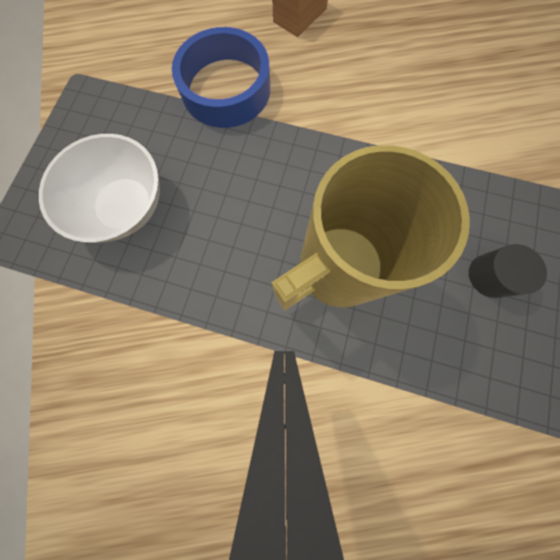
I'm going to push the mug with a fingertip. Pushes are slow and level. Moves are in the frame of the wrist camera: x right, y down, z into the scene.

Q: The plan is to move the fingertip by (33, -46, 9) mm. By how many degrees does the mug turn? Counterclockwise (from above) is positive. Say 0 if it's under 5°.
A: 0

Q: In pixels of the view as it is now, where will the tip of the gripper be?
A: (342, 268)

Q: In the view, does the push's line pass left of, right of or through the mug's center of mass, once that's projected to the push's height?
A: Through it
